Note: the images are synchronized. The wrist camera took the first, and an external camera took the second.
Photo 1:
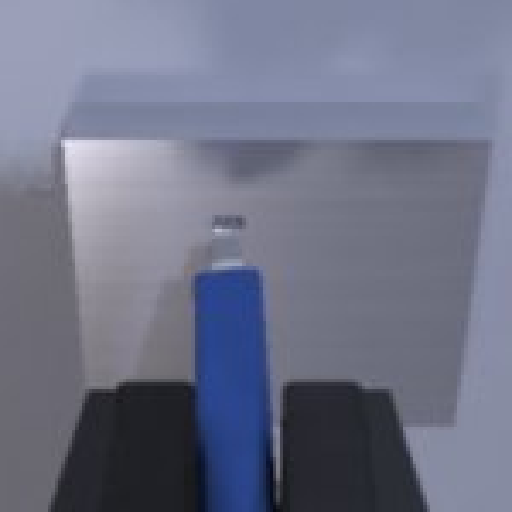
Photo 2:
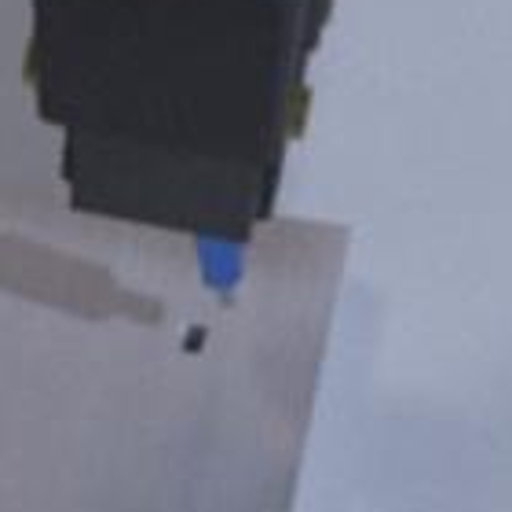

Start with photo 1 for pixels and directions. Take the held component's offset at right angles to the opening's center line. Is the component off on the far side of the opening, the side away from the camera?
No
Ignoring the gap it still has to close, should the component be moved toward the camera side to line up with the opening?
No
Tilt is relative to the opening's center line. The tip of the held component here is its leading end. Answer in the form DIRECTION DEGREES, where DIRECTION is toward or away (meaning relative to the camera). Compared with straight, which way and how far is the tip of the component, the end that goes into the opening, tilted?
toward 10.5
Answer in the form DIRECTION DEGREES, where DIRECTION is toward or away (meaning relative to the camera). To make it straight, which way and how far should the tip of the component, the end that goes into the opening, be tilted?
away 10.5
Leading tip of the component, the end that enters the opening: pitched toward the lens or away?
Toward the lens
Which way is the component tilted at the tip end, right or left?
Left
